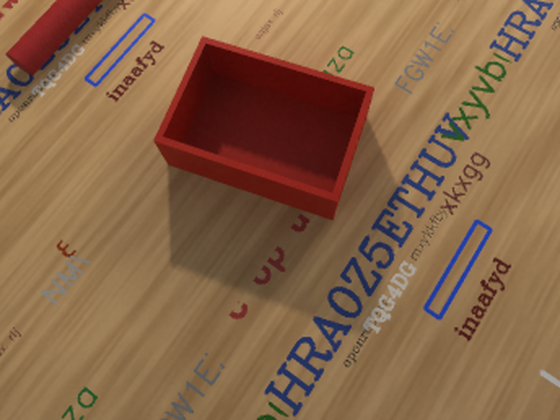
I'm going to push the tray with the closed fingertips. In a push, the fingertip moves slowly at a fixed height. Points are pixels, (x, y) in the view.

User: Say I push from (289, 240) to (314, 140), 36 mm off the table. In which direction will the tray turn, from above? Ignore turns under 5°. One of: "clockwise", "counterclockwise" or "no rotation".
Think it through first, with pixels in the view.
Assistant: In the view, it goes mostly up.
The center of mass is at (267, 130). Projected to the push's height, it's at (266, 117).
The push's line passes right of the center of mass.
Pushing up, right of the center of mass, turns it counterclockwise.
Answer: counterclockwise
